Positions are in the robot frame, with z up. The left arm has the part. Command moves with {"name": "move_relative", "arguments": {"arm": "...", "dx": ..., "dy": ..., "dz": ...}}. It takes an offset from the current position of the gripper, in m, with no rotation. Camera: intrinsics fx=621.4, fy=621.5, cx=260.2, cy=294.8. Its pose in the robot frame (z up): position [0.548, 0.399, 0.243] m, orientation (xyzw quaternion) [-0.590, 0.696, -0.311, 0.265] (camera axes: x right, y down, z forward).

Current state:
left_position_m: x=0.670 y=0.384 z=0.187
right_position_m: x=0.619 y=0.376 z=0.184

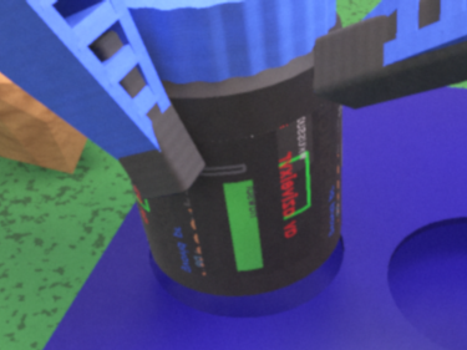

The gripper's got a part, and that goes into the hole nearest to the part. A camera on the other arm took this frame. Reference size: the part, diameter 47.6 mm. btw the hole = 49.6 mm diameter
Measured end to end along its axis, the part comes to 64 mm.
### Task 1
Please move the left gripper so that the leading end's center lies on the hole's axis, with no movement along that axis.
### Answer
{"name": "move_relative", "arguments": {"arm": "left", "dx": 0.000, "dy": 0.000, "dz": 0.000}}
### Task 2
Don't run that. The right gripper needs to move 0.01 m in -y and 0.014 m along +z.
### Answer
{"name": "move_relative", "arguments": {"arm": "right", "dx": 0.000, "dy": -0.010, "dz": 0.014}}
